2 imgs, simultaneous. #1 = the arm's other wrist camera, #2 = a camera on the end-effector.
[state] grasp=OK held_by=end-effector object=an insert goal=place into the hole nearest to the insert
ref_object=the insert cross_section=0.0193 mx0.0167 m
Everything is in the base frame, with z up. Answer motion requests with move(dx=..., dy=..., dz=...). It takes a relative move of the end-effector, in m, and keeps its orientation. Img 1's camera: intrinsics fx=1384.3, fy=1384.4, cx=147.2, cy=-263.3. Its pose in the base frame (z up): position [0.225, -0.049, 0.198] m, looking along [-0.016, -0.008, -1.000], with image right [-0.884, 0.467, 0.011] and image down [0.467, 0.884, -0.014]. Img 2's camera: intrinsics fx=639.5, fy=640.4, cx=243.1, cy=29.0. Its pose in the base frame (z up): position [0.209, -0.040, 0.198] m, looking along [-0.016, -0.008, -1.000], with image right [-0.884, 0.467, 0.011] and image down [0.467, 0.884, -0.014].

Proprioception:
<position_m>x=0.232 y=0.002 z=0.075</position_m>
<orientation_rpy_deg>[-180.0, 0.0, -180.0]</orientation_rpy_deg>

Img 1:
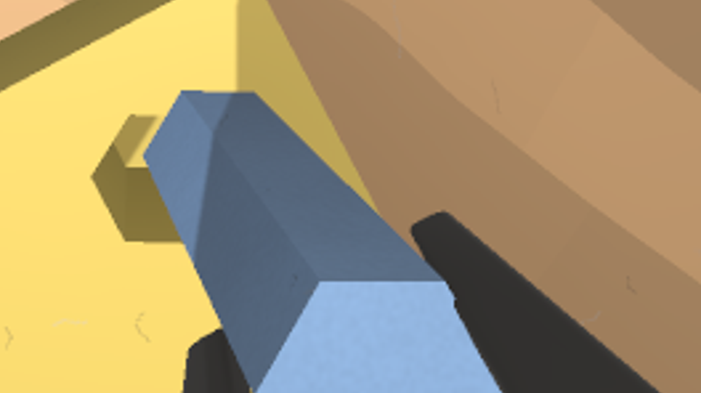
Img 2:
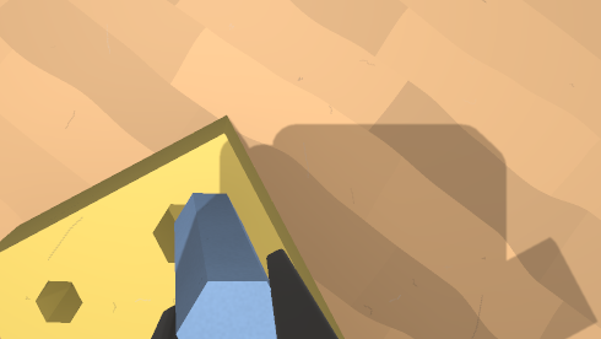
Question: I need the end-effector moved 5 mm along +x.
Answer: move(dx=0.005, dy=0.000, dz=0.000)

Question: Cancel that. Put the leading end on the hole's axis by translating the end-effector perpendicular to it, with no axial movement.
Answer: move(dx=0.008, dy=0.001, dz=0.000)
